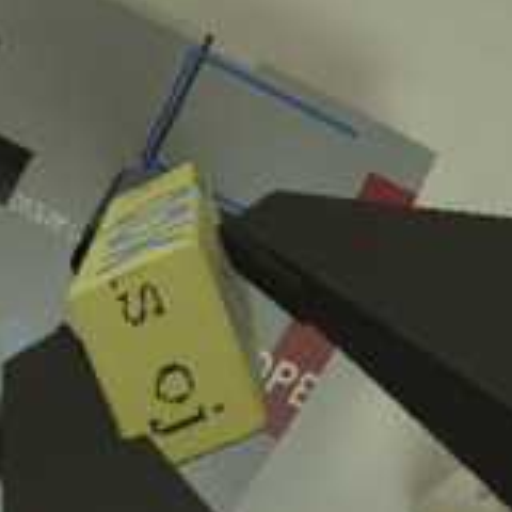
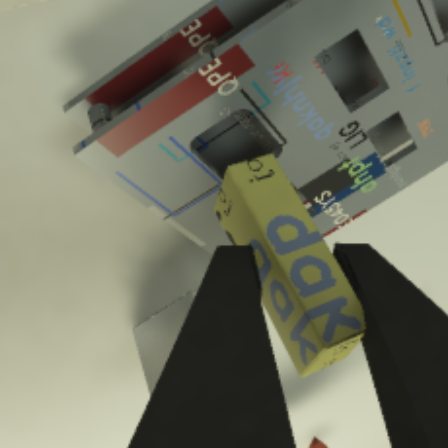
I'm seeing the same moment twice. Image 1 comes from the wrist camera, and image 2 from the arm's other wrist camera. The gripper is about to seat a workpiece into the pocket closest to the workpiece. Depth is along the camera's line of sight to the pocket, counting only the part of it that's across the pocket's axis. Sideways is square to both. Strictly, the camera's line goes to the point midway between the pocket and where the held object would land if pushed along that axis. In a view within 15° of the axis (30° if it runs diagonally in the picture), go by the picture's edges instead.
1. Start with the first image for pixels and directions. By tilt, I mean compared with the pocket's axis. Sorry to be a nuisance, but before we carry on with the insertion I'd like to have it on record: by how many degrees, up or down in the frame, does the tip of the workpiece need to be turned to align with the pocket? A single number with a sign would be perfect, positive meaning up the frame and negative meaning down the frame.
+2°
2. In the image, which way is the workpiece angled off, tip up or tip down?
Tip down
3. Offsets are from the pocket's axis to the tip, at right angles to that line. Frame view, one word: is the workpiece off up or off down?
up
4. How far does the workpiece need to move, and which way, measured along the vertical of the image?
3 mm toward the bottom
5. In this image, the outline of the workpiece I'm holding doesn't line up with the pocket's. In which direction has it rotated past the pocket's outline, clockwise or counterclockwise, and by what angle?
Clockwise, 37°.
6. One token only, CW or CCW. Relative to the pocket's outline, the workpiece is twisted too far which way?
CW
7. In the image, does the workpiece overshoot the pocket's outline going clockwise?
Yes.
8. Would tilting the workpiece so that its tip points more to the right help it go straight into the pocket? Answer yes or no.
no
